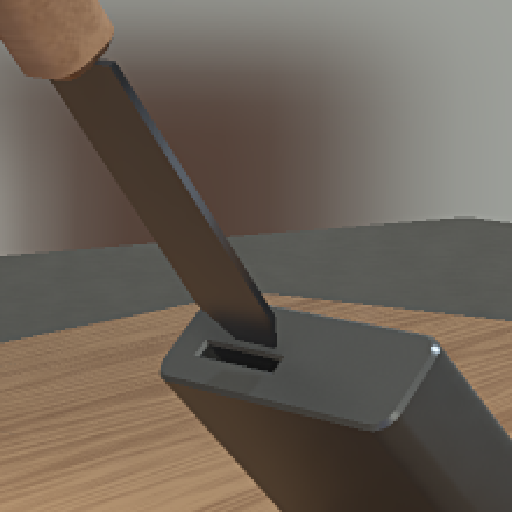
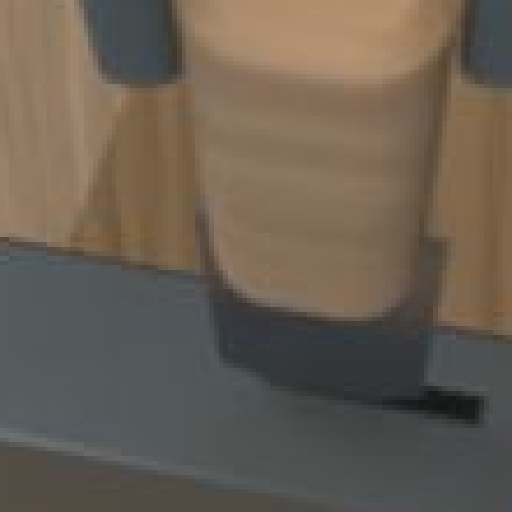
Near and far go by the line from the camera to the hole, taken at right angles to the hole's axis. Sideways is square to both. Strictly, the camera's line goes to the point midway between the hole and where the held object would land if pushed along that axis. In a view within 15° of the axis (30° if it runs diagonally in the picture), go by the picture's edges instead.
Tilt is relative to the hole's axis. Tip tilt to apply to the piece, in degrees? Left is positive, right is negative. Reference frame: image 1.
-6°

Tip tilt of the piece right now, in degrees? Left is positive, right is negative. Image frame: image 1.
+6°

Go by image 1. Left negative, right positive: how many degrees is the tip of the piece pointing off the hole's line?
-6°

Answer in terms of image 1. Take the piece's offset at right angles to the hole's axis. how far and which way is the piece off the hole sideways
3.8 mm right

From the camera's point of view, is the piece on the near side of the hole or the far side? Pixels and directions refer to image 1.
The near side.

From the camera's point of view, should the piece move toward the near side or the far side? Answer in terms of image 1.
Toward the far side.

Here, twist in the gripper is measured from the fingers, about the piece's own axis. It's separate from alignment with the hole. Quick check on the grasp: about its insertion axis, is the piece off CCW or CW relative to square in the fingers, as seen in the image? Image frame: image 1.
CW

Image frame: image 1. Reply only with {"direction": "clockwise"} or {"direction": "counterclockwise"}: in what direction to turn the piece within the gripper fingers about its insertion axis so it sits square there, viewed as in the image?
{"direction": "counterclockwise"}
